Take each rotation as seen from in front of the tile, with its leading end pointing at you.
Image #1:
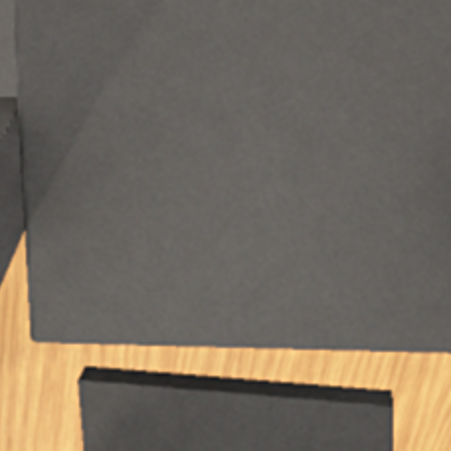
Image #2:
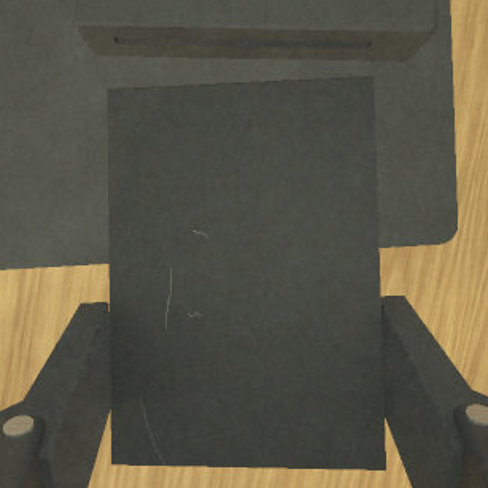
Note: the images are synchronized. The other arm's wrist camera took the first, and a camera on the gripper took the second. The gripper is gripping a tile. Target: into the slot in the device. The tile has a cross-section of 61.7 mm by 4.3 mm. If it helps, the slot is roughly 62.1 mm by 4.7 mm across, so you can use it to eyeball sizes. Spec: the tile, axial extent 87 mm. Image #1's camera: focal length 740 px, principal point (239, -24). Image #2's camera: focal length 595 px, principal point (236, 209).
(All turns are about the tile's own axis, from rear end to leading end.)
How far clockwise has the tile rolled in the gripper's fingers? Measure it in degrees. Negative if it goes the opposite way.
+7
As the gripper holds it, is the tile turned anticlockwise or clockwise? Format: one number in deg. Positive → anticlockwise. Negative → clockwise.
-7
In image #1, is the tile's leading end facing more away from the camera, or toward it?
toward
